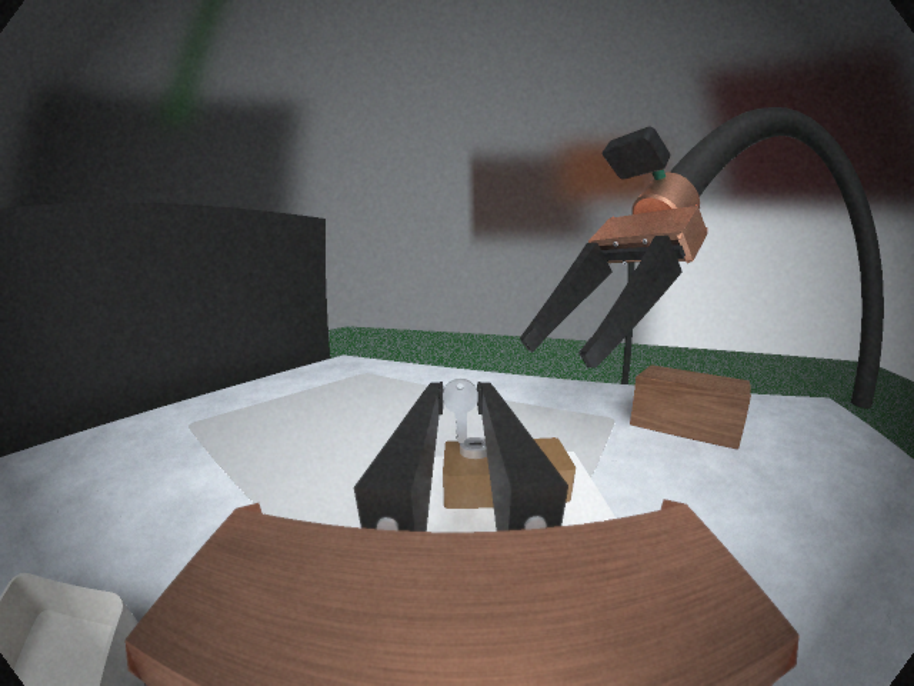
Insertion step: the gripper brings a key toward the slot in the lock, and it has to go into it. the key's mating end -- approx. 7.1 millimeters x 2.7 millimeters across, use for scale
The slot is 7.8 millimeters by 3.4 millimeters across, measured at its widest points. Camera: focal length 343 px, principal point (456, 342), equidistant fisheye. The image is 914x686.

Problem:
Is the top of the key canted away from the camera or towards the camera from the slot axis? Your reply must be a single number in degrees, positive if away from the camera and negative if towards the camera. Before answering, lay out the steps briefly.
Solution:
If it were straight, the key would be seen about 63° from end-on
It's seen about 63° from end-on
Its top leans 63 - 63 = 0°
Answer: 0

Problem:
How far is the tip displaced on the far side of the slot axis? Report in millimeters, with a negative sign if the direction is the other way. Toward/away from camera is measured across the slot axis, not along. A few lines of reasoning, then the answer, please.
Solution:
Tip at (461, 442), slot at (475, 443)
Gap along the axis ≈ 3.4 mm
Pushed straight in, it lands at (461, 447)
Its miss has a component of 3.1 px towards the camera
Scale that way ≈ 0.75 px/mm
Offset = 3.1 / 0.75 = 4.1 mm
Answer: -4.1

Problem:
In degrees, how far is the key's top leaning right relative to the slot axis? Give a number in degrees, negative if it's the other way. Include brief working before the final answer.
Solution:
Tip at (461, 442)
30 mm back along its center line: (460, 394)
If it were straight, that would be at (460, 394)
The difference has a component of 0.3 px left
At about 1.77 px/mm, that's 0.3 / 1.77 = 0.2 mm
Its top leans asin(0.2 / 30) = 0° that way
Answer: 0
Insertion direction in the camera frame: [0.01, 0.98, 0.17]
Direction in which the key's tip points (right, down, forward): [0.02, 0.98, 0.17]
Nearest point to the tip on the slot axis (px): (475, 438)
